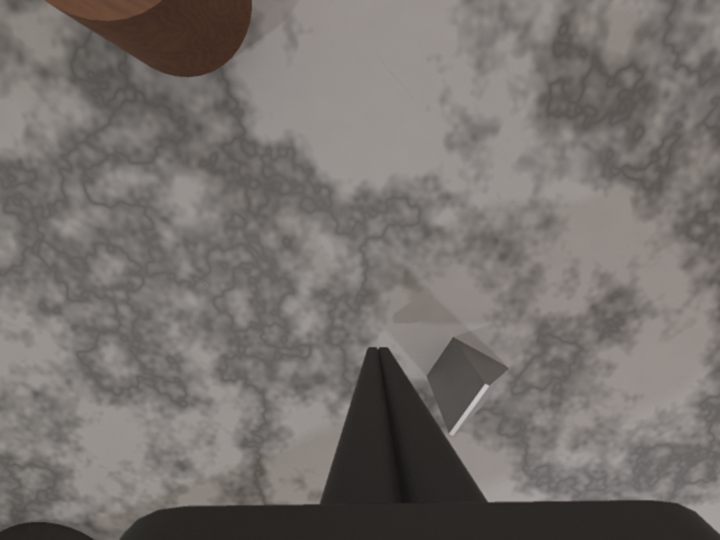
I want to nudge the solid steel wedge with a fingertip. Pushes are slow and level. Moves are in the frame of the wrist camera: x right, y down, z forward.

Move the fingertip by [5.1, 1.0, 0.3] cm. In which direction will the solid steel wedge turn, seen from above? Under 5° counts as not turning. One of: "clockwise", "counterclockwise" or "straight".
clockwise

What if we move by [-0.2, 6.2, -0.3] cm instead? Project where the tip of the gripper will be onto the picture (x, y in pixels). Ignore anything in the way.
[374, 488]

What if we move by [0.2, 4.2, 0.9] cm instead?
[381, 432]

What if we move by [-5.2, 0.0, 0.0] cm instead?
[268, 351]

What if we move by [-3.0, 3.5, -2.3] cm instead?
[305, 453]

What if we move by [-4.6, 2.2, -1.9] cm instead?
[269, 416]

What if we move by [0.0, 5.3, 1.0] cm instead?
[376, 453]

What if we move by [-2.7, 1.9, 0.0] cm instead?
[319, 392]
